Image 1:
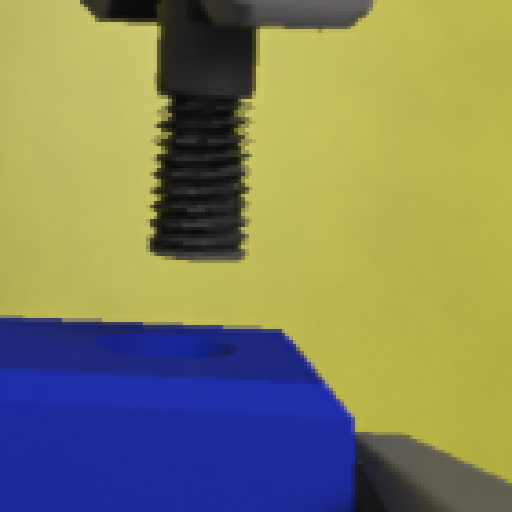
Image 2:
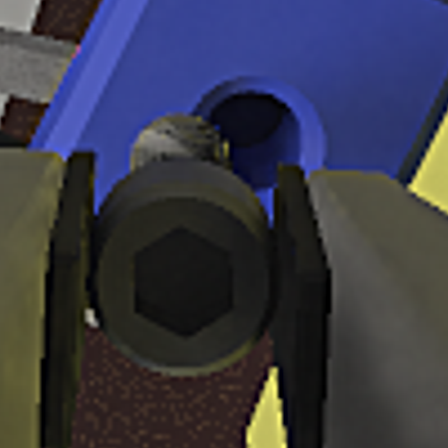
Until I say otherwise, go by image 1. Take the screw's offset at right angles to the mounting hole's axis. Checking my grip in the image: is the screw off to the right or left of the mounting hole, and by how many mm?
Right, 2.4 mm

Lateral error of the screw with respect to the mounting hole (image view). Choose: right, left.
Right

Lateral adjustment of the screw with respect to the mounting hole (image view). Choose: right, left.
Left

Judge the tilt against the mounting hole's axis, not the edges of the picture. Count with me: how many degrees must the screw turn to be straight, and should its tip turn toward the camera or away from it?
2 degrees, toward the camera.

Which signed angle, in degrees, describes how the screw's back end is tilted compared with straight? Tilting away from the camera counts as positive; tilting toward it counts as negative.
-2°

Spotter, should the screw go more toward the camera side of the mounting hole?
No

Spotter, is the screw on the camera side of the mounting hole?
Yes

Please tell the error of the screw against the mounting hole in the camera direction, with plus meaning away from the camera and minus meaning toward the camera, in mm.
-6.1 mm
